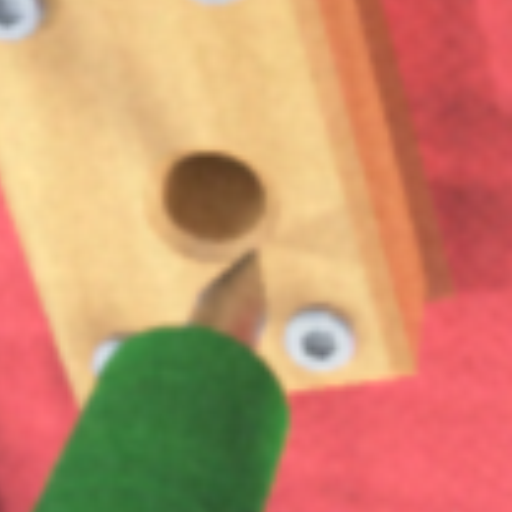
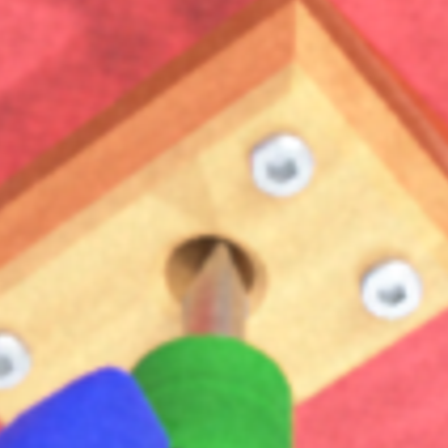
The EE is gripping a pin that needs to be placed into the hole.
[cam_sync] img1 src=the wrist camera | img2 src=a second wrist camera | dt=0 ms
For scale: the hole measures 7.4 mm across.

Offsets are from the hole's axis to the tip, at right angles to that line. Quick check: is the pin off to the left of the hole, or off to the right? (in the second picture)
It's off to the right.
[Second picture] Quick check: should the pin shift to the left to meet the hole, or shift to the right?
It should shift to the left.
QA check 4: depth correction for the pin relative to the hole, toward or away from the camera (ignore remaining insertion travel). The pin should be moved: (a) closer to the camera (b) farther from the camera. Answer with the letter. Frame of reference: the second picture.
b
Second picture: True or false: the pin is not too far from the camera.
True
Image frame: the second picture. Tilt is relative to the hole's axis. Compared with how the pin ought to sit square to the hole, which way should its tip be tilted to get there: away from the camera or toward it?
Away from the camera
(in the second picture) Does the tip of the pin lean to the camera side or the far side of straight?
It leans to the camera side, by 3.5°.
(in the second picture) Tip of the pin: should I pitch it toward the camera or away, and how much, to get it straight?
Away, 3.5°
